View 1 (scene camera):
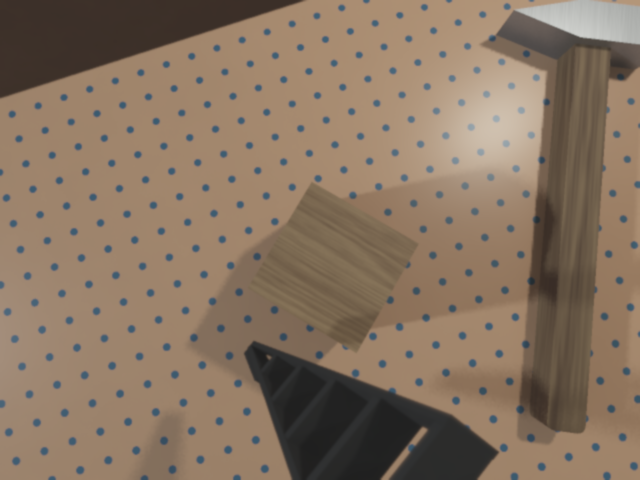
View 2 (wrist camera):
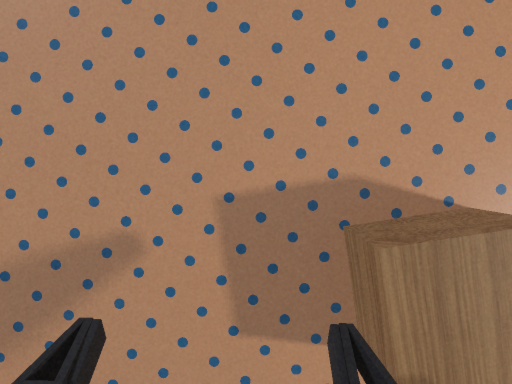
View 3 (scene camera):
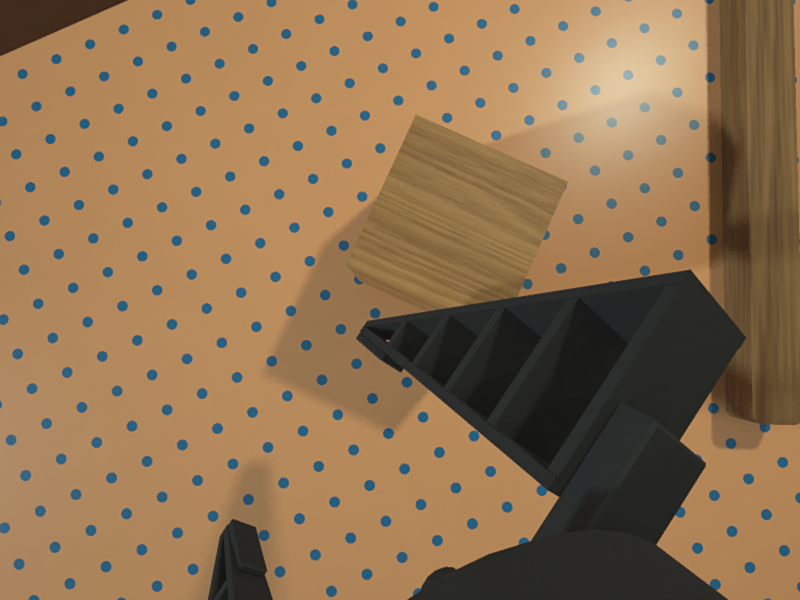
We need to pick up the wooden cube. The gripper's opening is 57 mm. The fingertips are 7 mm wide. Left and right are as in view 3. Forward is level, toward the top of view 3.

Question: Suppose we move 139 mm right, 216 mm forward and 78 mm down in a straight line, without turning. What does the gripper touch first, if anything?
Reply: The wooden cube
